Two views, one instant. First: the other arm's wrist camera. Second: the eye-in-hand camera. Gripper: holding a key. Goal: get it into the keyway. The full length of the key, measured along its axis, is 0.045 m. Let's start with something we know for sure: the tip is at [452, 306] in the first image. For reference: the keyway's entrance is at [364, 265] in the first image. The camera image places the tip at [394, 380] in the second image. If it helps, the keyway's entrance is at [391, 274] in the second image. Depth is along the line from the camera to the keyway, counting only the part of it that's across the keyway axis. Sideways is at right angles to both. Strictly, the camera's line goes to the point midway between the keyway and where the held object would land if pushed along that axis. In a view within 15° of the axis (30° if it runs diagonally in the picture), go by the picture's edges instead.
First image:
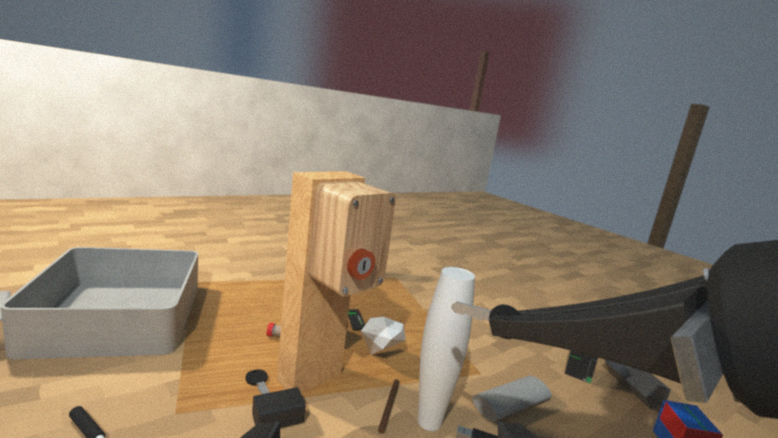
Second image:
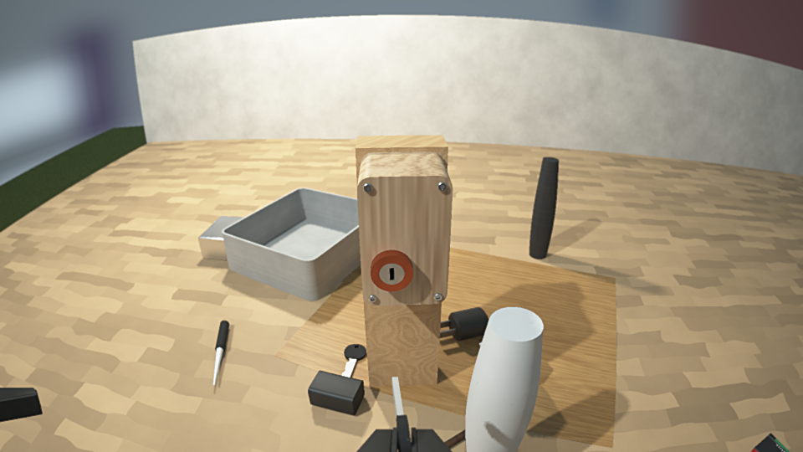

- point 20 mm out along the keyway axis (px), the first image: [382, 275]
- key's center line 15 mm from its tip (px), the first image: [473, 312]
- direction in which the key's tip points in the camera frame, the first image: [-0.76, -0.12, 0.64]
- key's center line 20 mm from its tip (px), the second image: [399, 413]
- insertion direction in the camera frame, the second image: [-0.04, -0.45, 0.89]
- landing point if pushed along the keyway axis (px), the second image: [390, 268]
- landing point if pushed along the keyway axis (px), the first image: [364, 261]
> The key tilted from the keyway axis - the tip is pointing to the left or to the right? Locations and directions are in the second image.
left
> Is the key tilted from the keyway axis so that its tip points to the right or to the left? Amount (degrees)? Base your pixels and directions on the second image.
4 degrees left
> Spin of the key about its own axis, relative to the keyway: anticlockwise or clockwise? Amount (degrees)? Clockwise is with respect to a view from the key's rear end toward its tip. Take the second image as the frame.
0 degrees
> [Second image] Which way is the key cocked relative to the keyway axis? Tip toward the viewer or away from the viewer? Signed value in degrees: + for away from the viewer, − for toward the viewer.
9
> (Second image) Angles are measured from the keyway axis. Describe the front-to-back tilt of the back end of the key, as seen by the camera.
Leaning toward the camera
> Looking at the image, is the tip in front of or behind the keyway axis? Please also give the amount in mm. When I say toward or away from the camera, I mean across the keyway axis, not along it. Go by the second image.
3.8 mm in front
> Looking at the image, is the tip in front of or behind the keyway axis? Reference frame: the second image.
in front
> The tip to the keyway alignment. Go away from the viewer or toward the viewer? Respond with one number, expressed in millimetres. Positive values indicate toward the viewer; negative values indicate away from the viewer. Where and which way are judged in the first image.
-2.3
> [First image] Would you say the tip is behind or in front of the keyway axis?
in front
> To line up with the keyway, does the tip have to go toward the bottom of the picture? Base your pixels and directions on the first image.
yes
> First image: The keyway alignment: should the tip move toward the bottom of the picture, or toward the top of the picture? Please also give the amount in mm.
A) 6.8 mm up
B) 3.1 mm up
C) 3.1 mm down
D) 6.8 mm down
C
